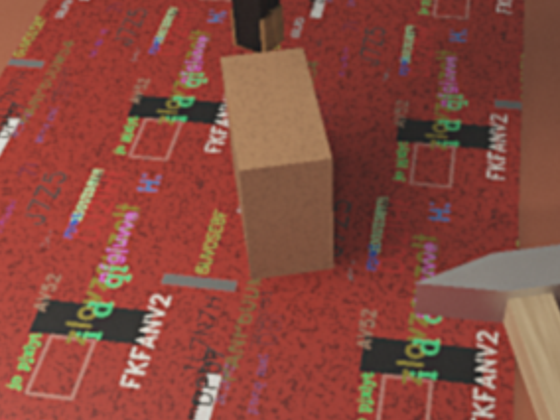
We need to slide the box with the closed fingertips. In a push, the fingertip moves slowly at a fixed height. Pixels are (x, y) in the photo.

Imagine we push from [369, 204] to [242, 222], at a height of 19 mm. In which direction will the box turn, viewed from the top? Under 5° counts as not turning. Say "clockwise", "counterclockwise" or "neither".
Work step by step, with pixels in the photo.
In the photo, it goes mostly left.
The center of mass is at [277, 162]. Projected to the push's height, it's at [279, 190].
The push's line passes below the center of mass.
Pushing left, below the center of mass, turns it clockwise.
Answer: clockwise
